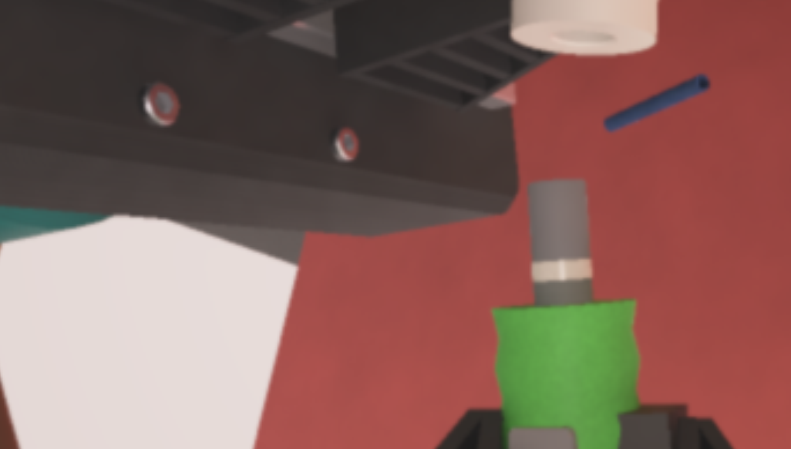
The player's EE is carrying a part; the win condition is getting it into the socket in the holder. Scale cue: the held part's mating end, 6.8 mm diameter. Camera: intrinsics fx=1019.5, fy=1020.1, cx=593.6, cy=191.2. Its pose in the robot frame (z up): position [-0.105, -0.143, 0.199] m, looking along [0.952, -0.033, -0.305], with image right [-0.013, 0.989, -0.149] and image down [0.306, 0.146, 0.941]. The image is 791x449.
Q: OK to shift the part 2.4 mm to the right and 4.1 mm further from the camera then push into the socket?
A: No. That move goes the wrong way. Swing the part's back end 6 deg to the left, pivoting on its tip. Shift the part 2.4 mm to the right and 4.1 mm nearer to the camera. Then slide it straight in.
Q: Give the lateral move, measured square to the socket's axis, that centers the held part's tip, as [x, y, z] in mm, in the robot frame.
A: [-3.9, 2.6, 0.6]
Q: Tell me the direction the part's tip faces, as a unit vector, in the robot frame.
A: [-0.23, -0.21, -0.95]
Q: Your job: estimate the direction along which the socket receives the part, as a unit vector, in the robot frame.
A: [-0.23, -0.11, -0.97]
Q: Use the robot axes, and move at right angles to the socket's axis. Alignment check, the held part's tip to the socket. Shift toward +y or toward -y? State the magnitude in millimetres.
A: +y, 2.6 mm
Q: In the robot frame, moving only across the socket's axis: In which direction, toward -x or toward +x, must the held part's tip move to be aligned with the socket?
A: -x
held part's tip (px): (556, 182)
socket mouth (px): (583, 38)
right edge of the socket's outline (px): (614, 40)
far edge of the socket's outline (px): (583, 45)
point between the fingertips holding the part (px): (589, 447)
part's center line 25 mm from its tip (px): (569, 401)
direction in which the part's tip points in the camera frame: [-0.06, -1.00, 0.08]
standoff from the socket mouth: 16.0 mm
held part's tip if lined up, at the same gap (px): (577, 179)
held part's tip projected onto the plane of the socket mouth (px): (562, 45)
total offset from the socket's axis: 4.7 mm
